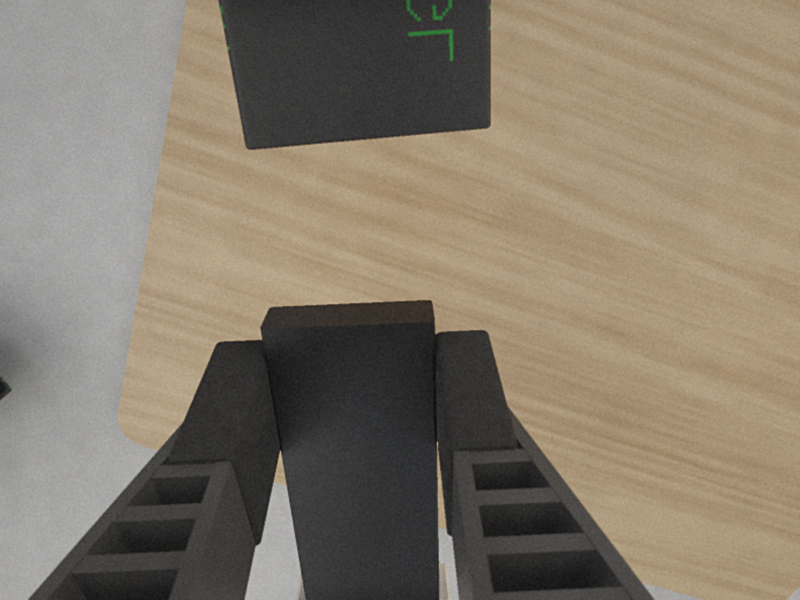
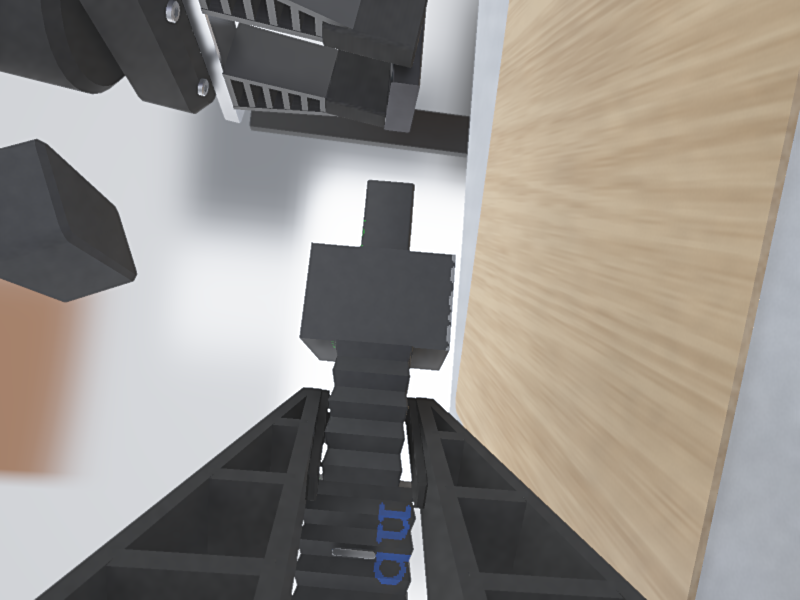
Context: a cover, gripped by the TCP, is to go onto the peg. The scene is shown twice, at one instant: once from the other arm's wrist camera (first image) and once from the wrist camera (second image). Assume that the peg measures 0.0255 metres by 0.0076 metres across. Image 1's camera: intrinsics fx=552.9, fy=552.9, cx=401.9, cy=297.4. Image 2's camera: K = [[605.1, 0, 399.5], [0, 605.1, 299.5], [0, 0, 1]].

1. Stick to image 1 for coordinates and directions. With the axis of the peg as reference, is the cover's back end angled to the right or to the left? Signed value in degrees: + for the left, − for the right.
2
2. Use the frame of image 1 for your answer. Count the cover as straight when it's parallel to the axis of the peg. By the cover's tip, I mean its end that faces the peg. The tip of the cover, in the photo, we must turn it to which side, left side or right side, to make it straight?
left
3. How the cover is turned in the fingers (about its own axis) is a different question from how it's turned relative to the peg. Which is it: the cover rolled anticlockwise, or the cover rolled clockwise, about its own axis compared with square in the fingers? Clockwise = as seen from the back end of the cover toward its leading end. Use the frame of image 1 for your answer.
Anticlockwise
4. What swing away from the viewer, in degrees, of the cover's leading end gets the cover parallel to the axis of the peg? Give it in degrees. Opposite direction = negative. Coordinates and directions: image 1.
0
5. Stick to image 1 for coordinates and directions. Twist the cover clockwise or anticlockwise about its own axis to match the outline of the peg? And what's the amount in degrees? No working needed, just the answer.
Clockwise, 6°
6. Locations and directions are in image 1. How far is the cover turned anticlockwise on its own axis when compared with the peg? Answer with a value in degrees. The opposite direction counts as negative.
6
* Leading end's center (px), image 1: (367, 132)
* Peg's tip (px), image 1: (349, 313)
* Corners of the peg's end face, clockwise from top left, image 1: (269, 306), (431, 299), (435, 321), (259, 329)
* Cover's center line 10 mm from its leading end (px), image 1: (360, 48)
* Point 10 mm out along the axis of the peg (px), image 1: (343, 251)
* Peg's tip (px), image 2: (400, 109)
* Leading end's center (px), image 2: (391, 204)
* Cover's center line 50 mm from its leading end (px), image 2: (374, 386)
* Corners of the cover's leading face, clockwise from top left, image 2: (367, 178), (415, 182), (412, 226), (372, 222)
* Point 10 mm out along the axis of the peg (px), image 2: (397, 142)
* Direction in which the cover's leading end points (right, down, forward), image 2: [0.09, -0.97, 0.24]
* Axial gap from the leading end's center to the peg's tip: 26 mm
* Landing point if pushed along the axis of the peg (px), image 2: (399, 117)
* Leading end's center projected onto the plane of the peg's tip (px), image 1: (379, 312)
